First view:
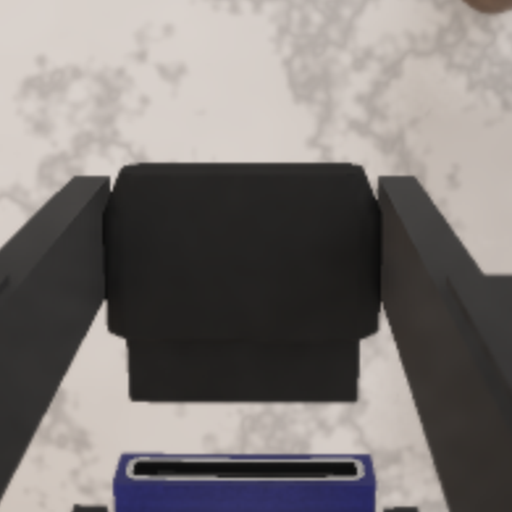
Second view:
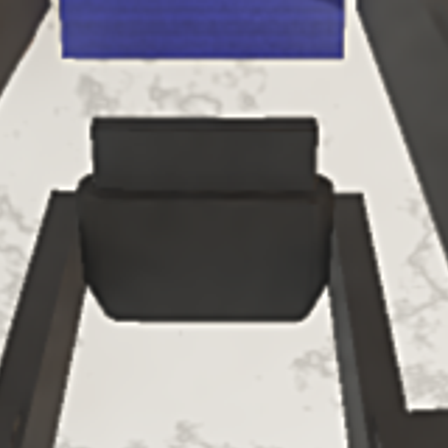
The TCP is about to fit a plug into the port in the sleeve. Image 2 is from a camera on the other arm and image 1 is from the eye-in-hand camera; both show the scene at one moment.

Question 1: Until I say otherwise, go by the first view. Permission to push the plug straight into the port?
Yes. It's lined up and straight, so push it straight in.
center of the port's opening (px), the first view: (244, 470)
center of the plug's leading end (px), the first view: (243, 398)
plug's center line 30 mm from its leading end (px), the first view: (241, 181)
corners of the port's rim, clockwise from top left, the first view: (135, 460), (355, 461), (357, 477), (131, 475)
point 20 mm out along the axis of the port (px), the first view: (243, 337)
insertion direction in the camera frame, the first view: [0.01, 0.98, 0.18]
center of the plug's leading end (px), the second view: (204, 122)
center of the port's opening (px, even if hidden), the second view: (203, 46)
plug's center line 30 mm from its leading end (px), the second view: (206, 299)
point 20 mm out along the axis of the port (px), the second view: (204, 177)
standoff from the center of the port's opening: 11.3 mm
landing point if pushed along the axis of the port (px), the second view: (203, 46)
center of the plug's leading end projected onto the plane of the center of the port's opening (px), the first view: (244, 470)

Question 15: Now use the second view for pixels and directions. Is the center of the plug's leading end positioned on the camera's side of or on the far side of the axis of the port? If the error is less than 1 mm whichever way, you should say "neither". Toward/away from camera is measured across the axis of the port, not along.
neither
